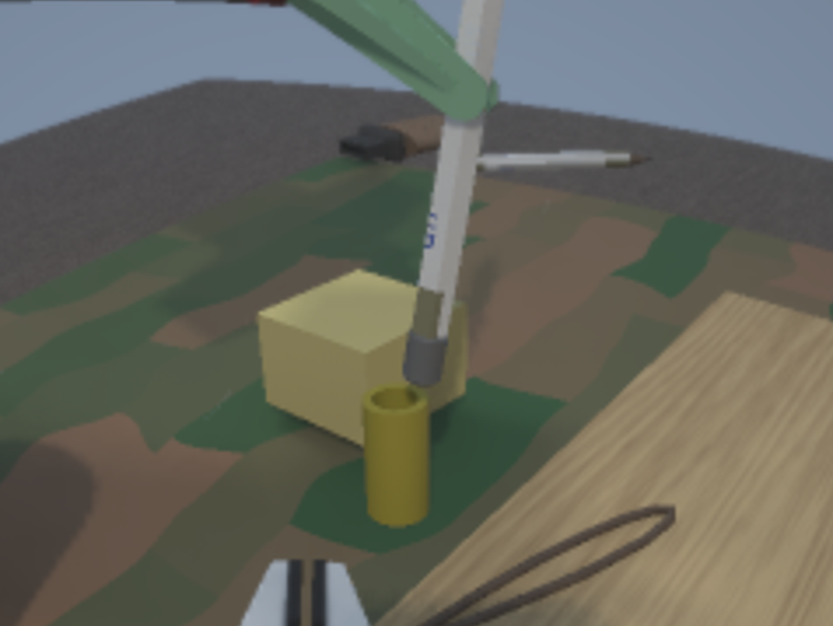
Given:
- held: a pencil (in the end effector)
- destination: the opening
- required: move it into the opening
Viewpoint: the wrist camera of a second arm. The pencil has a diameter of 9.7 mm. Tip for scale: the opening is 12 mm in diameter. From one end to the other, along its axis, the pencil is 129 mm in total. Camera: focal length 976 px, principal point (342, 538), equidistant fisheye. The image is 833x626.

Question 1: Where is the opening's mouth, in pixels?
(395, 398)
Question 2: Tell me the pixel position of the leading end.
(420, 379)
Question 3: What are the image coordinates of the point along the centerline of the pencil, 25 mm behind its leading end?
(437, 283)
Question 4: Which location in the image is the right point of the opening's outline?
(418, 398)
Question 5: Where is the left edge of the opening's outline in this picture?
(371, 399)
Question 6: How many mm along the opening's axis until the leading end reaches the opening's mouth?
9.2 mm
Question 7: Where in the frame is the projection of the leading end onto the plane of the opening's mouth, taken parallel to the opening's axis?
(421, 412)
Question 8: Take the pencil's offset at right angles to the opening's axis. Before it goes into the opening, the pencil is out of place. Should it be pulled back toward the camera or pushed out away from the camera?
Pushed out
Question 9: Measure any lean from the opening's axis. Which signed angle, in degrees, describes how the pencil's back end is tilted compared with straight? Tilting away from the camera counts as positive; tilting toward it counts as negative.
+2°
